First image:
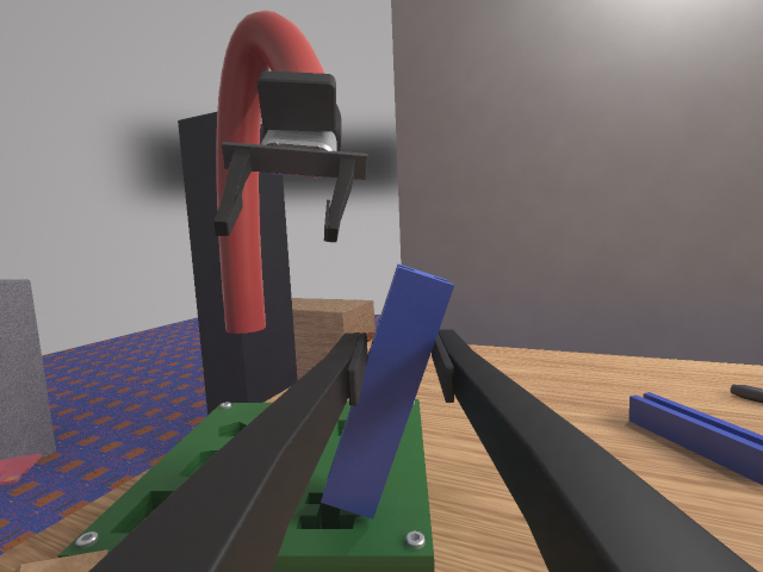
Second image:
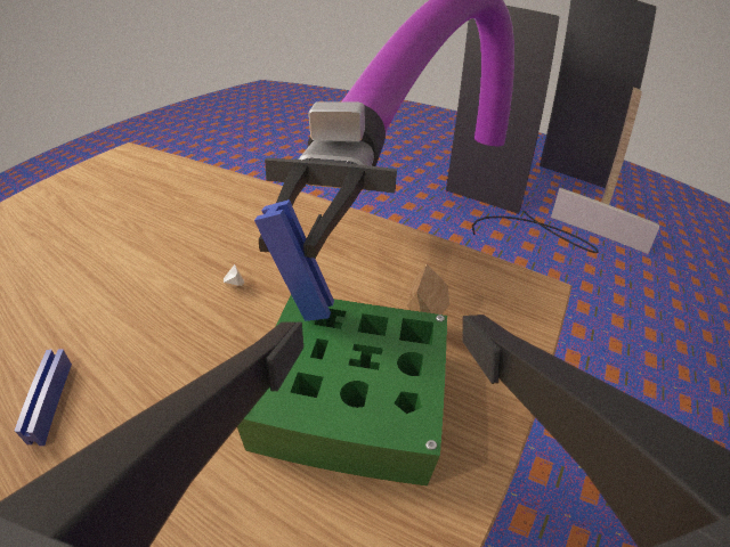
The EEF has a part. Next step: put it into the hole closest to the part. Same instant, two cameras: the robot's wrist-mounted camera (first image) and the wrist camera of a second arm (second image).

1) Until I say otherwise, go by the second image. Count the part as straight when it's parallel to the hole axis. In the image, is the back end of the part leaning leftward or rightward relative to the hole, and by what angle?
Leftward, 20°
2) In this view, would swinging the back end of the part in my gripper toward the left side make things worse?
Yes
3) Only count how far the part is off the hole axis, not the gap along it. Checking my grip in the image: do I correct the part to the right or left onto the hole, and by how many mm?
Right, 7.5 mm
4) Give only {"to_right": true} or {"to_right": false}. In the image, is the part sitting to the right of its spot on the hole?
{"to_right": false}
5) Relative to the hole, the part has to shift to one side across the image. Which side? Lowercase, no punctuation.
right
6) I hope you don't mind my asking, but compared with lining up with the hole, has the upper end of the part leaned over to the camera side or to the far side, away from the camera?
Far side
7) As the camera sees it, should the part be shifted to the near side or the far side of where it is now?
the near side
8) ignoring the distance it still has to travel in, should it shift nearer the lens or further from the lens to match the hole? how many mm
nearer the lens, 1.4 mm
